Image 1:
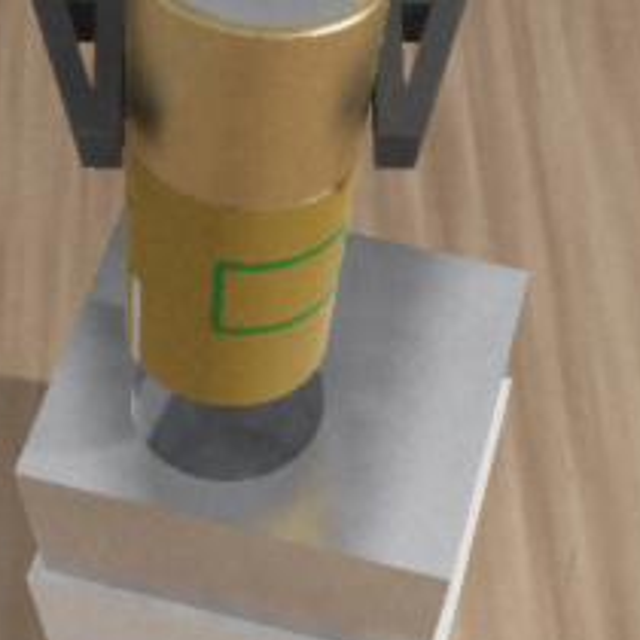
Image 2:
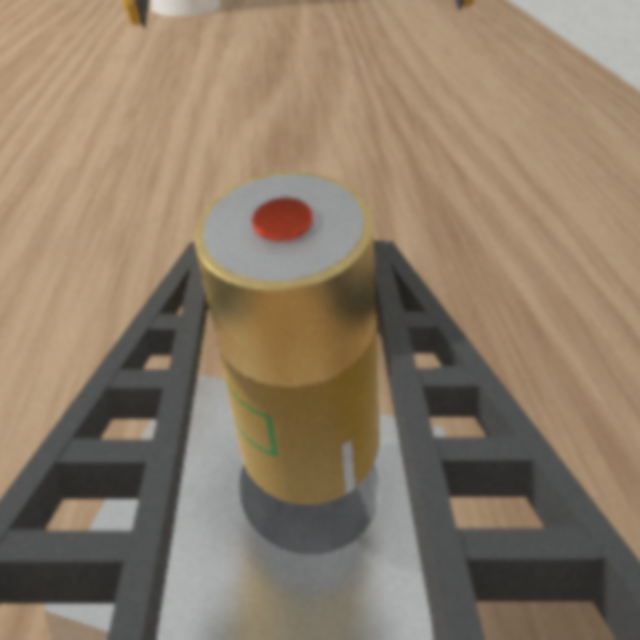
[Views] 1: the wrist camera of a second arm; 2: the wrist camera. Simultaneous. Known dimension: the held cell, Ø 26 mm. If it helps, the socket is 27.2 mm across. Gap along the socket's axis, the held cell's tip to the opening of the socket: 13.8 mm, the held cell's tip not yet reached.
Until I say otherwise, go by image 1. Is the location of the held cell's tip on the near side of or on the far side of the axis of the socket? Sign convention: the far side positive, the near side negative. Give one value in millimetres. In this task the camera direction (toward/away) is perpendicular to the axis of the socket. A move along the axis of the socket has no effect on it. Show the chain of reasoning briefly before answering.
Image 1: tip at (226, 330), socket at (227, 397)
Image 2: tip at (309, 433), socket at (309, 482)
Let g be the gap along the axis, d the offset away from image 1's camera, and s the offset to the right in image 1
s ≈ 0.0 mm
In image 1 it looks 8.4 mm out along the axis: 0.58 g + 0.81 d = 8.4
In image 2 it looks 7.8 mm out along the axis: 0.6 g - 0.8 d - 0.05 s = 7.8
Solving: g = 13.7 mm, d = 0.5 mm
=> +0.5
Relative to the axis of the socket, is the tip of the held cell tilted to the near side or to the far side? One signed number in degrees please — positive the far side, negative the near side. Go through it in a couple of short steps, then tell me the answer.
If it were straight, the held cell would be seen about 38° from end-on
It's seen about 45° from end-on
Its upper end leans 45 - 38 = 7° to the far side, so its tip points to the near side
=> -7
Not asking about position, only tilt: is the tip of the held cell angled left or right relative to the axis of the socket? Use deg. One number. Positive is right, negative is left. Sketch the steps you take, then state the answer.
Tip at (226, 330)
30 mm back along its center line: (244, 129)
If it were straight, that would be at (221, 150)
The difference has a component of 23.8 px right
At about 9.22 px/mm, that's 23.8 / 9.22 = 2.6 mm
Its upper end leans asin(2.6 / 30) = 5° that way, so its tip points left
=> -5
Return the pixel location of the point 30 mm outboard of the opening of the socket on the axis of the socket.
(223, 244)
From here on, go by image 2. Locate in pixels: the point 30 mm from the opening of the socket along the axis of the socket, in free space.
(309, 364)
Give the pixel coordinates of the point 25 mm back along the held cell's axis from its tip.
(297, 339)
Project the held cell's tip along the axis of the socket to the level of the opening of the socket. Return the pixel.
(309, 484)
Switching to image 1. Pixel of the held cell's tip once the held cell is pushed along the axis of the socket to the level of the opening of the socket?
(228, 394)
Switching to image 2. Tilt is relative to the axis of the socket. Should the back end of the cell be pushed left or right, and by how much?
Right, 5°
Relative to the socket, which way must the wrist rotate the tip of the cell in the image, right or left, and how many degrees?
Left, 5 degrees
